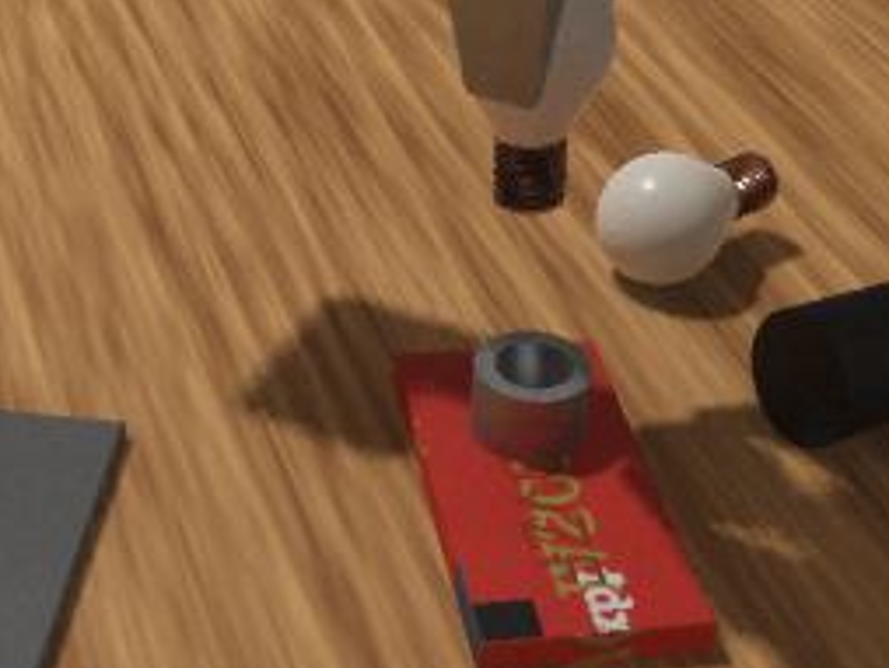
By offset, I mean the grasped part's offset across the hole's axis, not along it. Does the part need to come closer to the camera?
Yes.
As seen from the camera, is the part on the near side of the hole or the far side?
far
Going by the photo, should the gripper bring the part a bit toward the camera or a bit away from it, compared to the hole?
A bit toward the camera, 13 mm.
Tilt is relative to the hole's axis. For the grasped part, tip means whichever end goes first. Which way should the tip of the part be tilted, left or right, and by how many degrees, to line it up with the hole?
Left, 4.8 degrees
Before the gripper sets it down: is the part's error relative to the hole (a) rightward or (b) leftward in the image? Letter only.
b
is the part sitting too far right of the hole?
no
